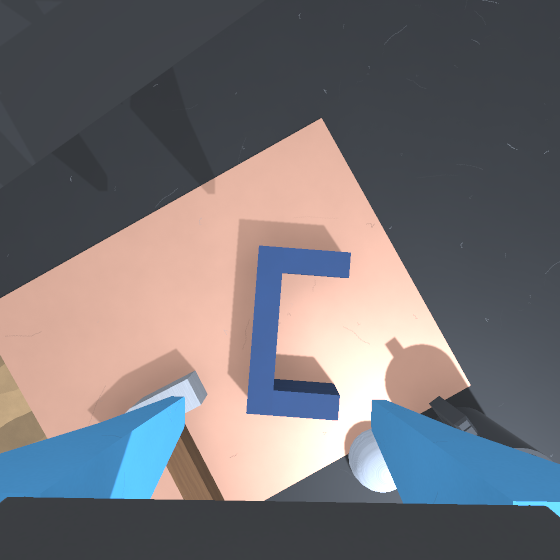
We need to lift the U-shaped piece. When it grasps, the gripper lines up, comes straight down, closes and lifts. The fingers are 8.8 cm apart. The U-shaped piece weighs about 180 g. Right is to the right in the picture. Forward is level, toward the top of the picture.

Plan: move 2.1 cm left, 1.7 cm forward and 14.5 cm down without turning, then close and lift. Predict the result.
It's held firmly, and lifts cleanly.

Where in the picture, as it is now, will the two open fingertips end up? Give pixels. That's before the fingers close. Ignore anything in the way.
[209, 327] and [304, 328]

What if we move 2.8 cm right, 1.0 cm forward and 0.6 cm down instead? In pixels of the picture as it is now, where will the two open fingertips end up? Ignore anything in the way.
[244, 384] and [423, 387]

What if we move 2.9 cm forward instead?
[184, 349] and [371, 352]
